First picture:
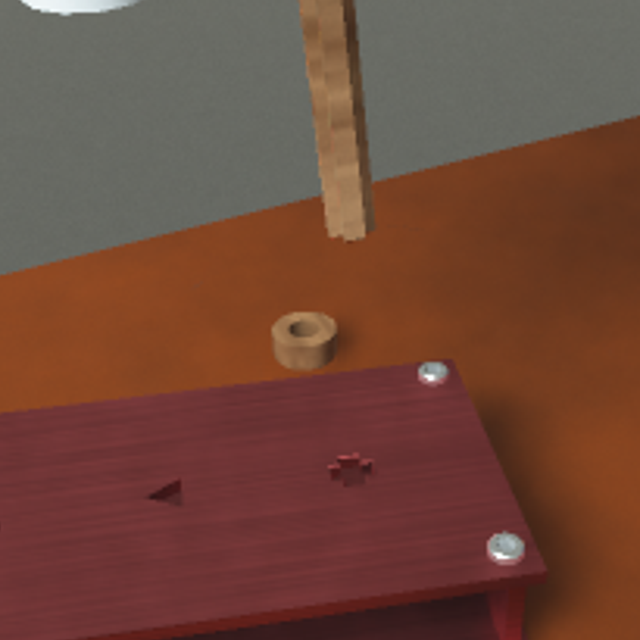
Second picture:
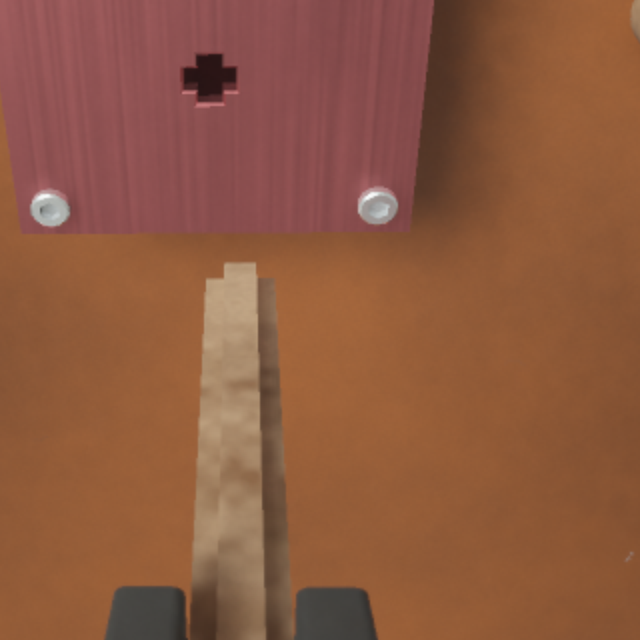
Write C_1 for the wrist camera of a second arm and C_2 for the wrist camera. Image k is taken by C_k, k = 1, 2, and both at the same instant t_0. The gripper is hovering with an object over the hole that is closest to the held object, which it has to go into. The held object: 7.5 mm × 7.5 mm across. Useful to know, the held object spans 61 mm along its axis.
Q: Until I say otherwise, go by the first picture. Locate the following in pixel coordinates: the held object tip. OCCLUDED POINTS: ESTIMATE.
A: [351, 230]
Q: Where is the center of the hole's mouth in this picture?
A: [352, 470]
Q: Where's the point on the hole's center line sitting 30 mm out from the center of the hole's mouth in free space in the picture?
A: [348, 336]
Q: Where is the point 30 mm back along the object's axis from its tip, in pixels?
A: [331, 51]
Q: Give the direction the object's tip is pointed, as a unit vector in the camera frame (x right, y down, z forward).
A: [0.11, 0.80, 0.58]
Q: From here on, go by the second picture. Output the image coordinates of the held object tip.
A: [240, 289]
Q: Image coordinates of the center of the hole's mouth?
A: [209, 80]
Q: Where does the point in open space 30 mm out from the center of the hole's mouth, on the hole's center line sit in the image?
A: [205, 190]
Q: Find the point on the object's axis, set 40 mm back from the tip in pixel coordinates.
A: [241, 569]
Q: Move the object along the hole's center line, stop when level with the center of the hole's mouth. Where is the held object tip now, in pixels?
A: [239, 90]
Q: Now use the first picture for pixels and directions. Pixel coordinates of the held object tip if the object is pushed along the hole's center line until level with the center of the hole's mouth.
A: [357, 454]
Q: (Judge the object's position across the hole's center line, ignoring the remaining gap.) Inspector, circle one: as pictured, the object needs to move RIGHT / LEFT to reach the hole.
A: Left
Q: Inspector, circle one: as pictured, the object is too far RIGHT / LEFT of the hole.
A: Right
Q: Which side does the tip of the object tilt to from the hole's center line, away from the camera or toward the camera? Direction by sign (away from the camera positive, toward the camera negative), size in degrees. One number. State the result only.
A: +1
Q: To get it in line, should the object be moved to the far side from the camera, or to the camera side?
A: To the camera side, 4.5 mm.
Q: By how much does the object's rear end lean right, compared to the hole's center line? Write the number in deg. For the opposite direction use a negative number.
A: -4
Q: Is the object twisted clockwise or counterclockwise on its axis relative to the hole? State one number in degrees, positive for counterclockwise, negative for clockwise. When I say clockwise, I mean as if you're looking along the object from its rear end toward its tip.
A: 0
